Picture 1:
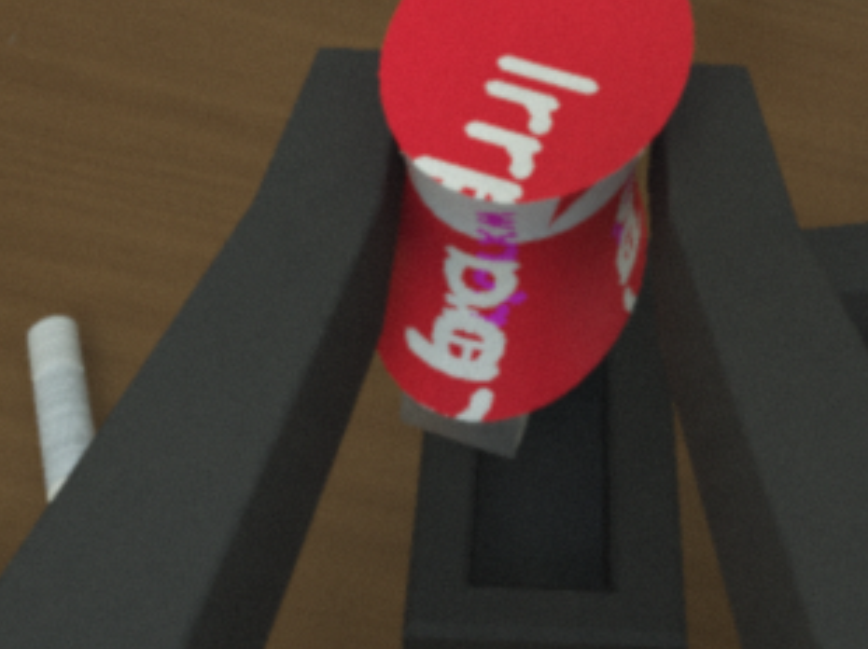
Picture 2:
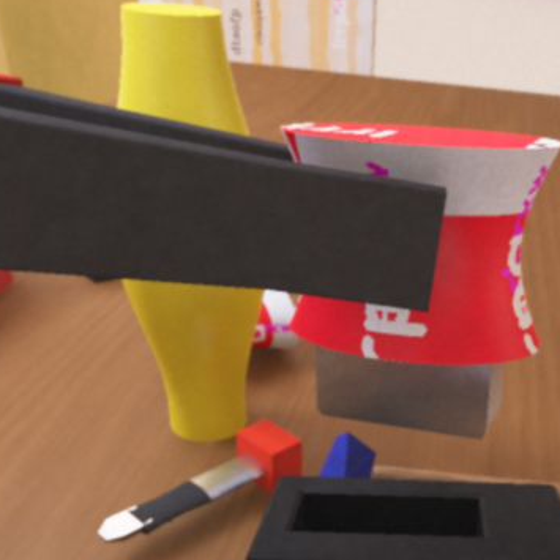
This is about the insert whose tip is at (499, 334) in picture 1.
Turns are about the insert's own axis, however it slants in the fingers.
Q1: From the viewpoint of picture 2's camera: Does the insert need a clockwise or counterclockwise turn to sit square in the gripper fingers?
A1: counterclockwise
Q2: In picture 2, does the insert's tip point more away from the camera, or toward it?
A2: away
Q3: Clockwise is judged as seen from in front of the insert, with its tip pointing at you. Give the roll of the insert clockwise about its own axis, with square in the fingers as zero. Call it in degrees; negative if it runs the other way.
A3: -15
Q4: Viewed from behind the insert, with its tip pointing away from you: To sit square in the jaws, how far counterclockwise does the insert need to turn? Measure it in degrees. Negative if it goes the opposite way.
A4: 15
